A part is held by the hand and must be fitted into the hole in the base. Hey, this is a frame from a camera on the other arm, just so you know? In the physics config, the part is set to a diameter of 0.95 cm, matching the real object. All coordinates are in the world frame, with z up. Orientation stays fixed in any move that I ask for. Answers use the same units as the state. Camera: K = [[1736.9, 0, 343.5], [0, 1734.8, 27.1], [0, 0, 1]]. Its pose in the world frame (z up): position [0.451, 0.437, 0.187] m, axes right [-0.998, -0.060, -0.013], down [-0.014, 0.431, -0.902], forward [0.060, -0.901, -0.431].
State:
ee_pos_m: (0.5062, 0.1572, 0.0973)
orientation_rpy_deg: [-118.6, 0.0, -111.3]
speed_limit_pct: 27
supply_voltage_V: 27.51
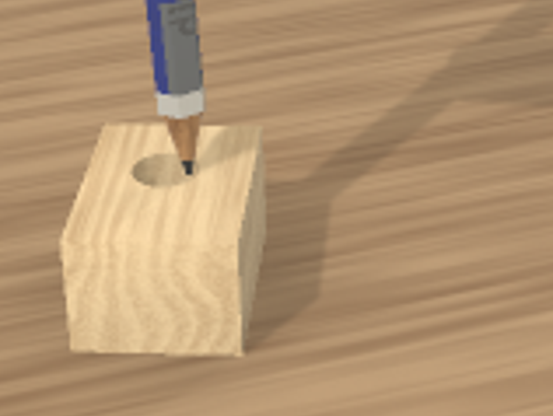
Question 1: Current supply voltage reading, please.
27.51 V
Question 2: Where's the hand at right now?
(0.5062, 0.1572, 0.0973)
